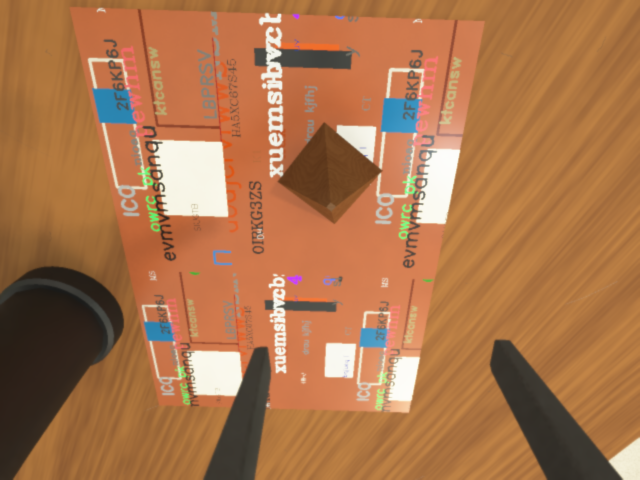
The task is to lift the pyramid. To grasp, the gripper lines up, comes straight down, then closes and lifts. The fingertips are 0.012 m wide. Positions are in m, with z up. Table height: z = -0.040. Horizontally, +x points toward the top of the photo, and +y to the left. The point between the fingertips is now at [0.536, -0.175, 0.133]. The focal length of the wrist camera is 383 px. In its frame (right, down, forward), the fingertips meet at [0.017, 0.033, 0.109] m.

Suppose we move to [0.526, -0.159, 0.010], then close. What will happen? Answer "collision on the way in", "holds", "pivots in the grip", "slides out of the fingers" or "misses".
slides out of the fingers
